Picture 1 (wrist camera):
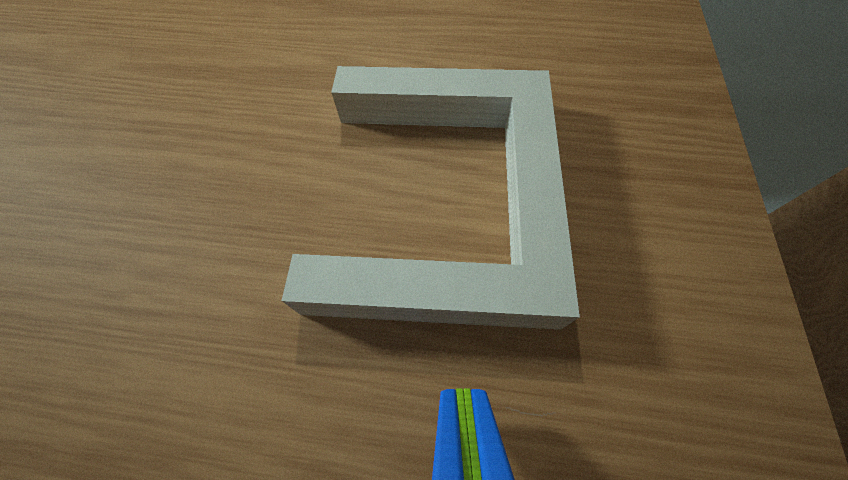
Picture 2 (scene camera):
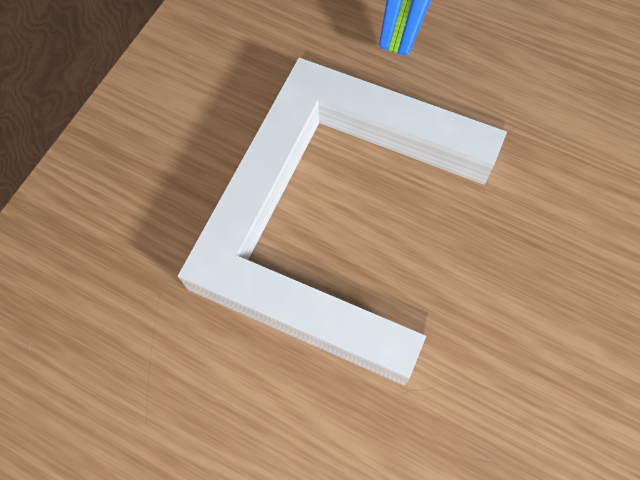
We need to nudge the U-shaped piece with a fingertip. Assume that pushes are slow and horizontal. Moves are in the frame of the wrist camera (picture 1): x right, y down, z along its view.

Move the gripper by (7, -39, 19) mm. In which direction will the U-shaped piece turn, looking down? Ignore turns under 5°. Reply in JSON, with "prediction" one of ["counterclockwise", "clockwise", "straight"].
{"prediction": "straight"}
